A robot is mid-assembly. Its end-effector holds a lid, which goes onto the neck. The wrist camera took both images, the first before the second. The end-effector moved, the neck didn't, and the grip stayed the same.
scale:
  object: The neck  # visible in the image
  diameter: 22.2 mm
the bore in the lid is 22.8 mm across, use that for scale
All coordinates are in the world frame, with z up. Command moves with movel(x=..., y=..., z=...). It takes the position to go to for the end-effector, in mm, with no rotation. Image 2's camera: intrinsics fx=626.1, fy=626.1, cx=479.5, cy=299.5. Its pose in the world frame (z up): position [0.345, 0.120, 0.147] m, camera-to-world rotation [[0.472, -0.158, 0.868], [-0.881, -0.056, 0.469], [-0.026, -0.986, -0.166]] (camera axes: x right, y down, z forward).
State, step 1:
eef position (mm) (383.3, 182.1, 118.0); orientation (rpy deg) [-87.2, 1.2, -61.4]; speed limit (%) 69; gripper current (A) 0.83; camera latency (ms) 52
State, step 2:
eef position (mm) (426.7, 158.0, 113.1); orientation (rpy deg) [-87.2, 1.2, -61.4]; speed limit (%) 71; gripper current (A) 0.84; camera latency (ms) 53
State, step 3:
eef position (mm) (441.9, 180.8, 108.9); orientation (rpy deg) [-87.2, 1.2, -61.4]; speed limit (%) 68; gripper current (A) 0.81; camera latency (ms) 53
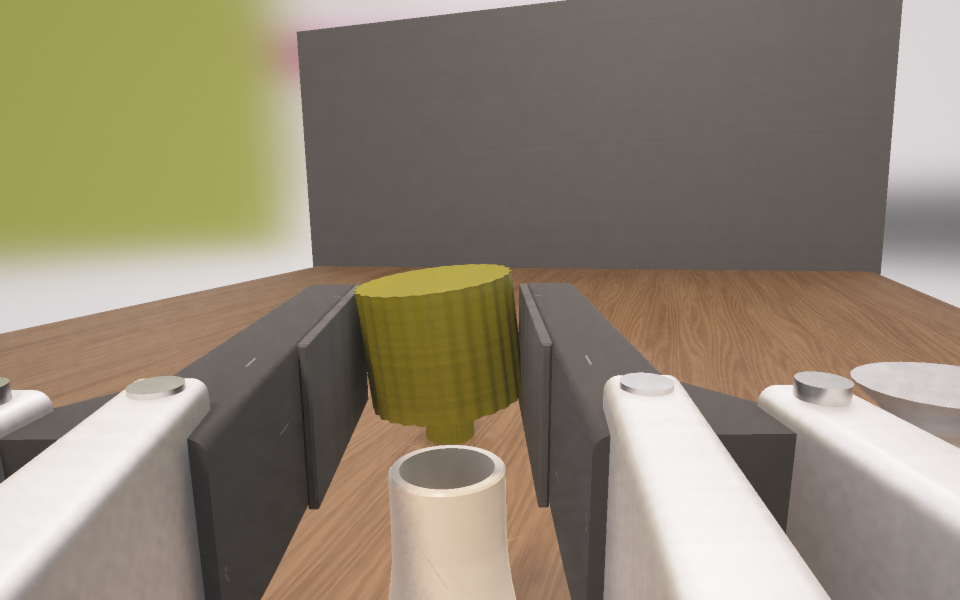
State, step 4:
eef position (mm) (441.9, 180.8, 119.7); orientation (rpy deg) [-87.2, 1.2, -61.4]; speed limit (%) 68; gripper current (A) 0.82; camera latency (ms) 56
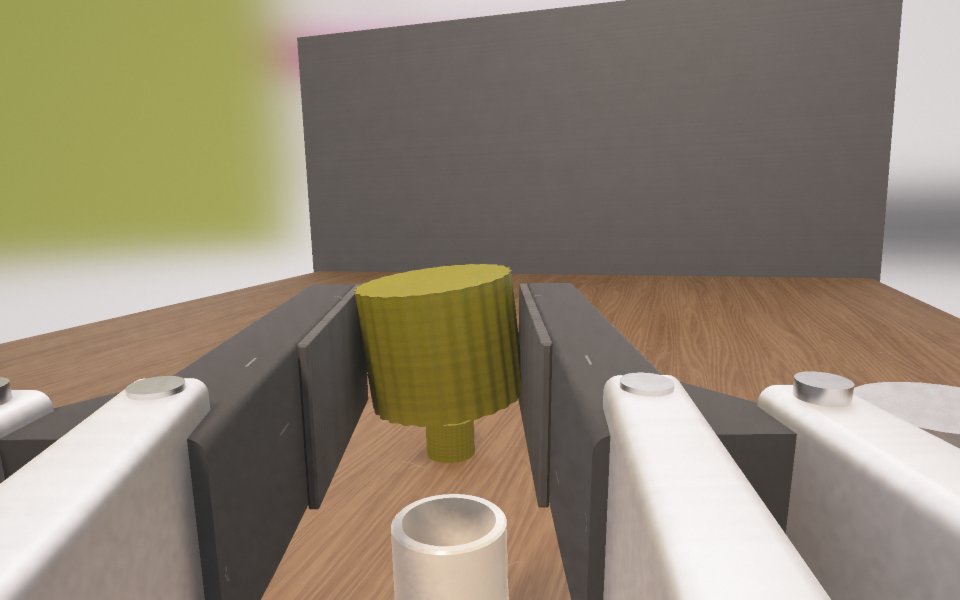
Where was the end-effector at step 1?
(383.3, 182.1, 118.0)
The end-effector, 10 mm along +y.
movel(x=441.9, y=190.8, z=119.7)
